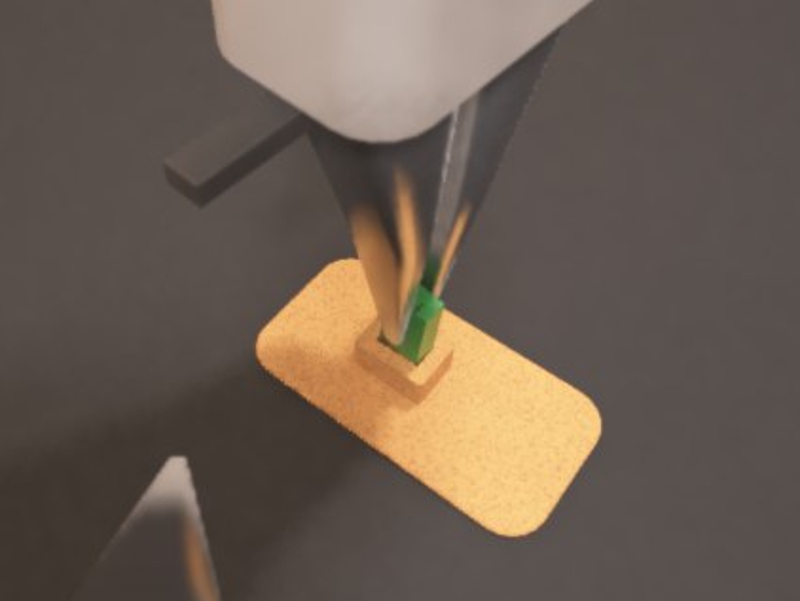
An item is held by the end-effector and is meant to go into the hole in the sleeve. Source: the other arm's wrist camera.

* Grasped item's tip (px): (405, 341)
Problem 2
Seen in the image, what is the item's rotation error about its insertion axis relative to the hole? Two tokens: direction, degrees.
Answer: clockwise 5
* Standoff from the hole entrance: 0.0013 m
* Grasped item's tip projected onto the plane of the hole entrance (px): (405, 343)
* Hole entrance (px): (405, 343)
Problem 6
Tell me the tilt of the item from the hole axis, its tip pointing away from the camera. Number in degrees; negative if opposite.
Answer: 8
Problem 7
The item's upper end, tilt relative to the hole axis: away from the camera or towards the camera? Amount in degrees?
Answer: 8° towards
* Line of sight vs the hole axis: 33°
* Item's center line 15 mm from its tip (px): (410, 318)
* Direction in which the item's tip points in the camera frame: [-0.02, 0.52, 0.85]
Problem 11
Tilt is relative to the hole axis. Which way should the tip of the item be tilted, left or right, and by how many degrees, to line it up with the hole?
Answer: Right, 3 degrees
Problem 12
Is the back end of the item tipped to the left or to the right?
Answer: right
